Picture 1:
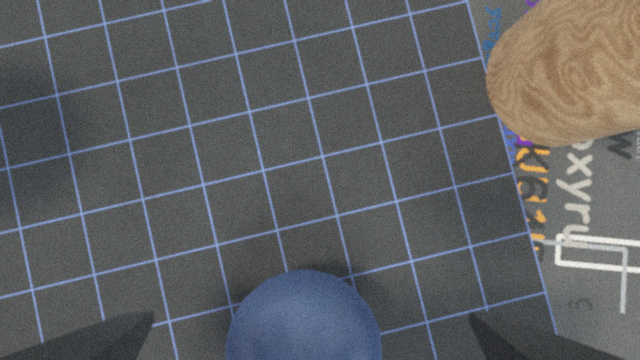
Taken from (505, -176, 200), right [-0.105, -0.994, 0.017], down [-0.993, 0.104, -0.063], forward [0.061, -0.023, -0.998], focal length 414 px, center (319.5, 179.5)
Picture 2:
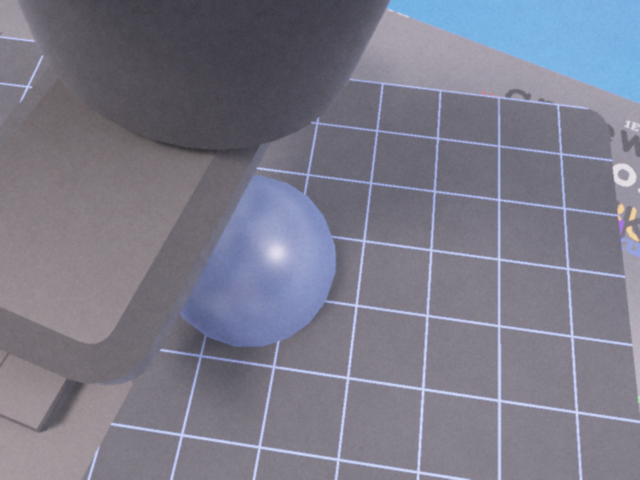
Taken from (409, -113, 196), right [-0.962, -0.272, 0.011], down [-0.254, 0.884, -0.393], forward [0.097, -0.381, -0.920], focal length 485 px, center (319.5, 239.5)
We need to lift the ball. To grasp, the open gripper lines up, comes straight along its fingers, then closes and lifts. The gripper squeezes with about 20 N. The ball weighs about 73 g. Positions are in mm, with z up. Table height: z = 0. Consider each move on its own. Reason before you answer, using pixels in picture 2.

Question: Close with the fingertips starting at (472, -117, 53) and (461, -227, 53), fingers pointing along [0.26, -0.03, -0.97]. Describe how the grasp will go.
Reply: Open fingertips: (107, 365) and (266, 86)
Their height above the table: 53 mm
Way in: clear.
The fingers overlap it by 5 mm from their tips.
They meet a corner or a slope.
That's too steep for friction to hold.
Answer: It slips out as the fingers close.

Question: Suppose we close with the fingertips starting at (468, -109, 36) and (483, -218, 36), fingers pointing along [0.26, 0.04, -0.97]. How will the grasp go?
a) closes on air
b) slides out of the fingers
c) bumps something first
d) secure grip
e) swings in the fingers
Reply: Open fingertips: (128, 405) and (208, 119)
Their height above the table: 36 mm
Way in: clear.
The fingers overlap it by 19 mm from their tips.
They meet a corner or a slope.
That's too steep for friction to hold.
Answer: b

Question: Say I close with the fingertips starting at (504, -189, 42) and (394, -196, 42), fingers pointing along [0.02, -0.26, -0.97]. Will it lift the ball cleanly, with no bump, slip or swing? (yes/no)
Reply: Open fingertips: (124, 157) and (419, 214)
Their height above the table: 42 mm
Way in: clear.
The fingers overlap it by 13 mm from their tips.
They only catch its edge, so the first finger pushes it aside.
Answer: no
